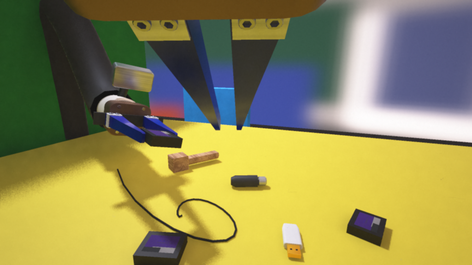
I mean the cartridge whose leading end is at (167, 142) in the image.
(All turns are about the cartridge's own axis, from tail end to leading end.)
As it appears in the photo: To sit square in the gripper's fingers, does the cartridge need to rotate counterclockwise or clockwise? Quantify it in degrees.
counterclockwise, 4.3°
